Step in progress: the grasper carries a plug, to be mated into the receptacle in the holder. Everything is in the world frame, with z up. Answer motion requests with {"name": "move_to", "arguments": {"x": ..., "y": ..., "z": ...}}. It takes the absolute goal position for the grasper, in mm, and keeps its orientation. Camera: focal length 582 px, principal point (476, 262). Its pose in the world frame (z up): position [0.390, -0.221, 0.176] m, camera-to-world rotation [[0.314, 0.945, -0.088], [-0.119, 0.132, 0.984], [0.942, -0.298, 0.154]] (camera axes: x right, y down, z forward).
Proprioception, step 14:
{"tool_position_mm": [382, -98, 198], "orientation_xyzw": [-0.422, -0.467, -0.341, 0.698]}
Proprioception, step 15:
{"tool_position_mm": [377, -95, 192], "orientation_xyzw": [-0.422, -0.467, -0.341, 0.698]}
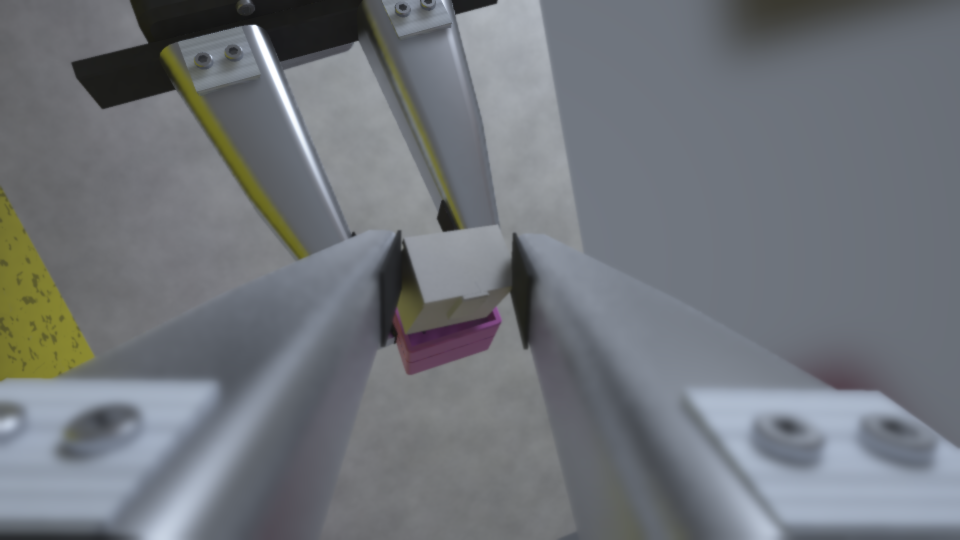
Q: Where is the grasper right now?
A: [377, -95, 192]

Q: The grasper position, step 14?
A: [382, -98, 198]

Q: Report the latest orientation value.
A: [-0.422, -0.467, -0.341, 0.698]

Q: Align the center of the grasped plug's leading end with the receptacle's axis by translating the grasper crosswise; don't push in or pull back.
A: {"name": "move_to", "arguments": {"x": 378, "y": -95, "z": 194}}
